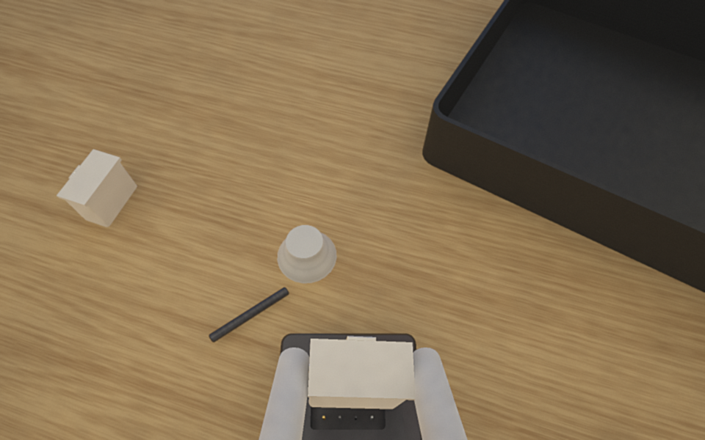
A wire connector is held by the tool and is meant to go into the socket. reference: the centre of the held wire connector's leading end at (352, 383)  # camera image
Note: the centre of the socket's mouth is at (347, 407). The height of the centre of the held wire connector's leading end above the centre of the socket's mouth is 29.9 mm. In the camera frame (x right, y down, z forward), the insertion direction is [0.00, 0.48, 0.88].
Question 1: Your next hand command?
Swing the wire connector's rear end 6° left, pivoting on its lower end. Shift the wire connector 2 mm left and 4 mm down in the image. Then slide it straight in.
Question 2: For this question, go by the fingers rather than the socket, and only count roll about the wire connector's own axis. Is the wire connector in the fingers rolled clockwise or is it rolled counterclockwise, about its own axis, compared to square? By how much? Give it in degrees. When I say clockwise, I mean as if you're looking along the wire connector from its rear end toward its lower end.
clockwise, 1°
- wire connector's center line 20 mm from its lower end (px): (360, 370)
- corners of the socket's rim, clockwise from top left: (311, 386), (384, 386), (385, 429), (309, 429)
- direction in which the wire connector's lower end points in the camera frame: [-0.10, 0.48, 0.87]
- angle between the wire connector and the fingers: 48°
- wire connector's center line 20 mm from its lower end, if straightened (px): (353, 370)
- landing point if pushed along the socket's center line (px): (352, 397)
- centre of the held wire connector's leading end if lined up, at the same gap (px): (347, 395)
